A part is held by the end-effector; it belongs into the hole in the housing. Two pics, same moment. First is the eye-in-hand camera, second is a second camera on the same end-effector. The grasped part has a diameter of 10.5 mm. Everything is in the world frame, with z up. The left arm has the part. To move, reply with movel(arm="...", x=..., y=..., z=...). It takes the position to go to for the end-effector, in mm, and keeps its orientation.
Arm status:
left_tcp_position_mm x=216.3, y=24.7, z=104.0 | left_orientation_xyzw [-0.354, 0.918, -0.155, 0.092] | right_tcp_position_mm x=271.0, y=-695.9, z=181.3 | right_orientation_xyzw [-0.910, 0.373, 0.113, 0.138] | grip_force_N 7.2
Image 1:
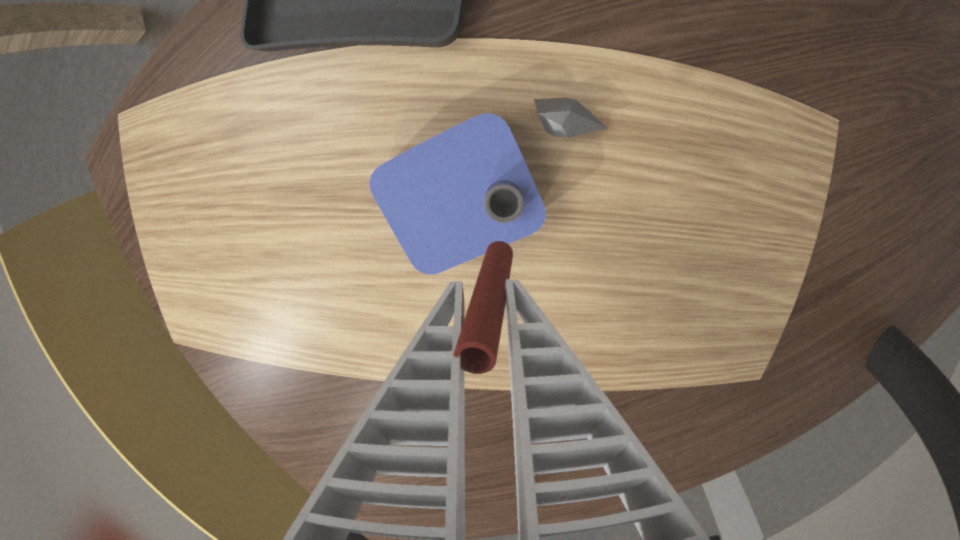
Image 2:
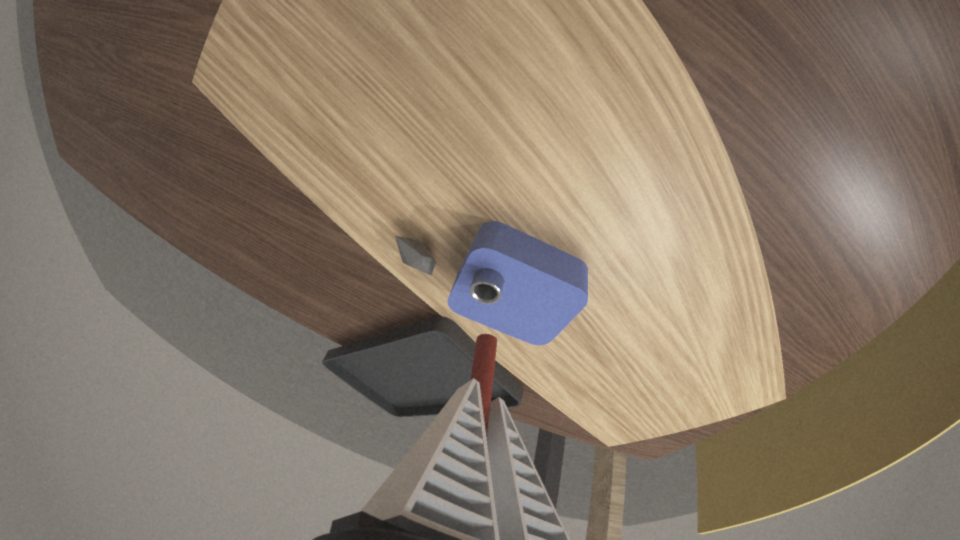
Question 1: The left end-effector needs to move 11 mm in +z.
movel(arm="left", x=216.3, y=24.7, z=115.0)
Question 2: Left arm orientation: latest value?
[-0.354, 0.918, -0.155, 0.092]
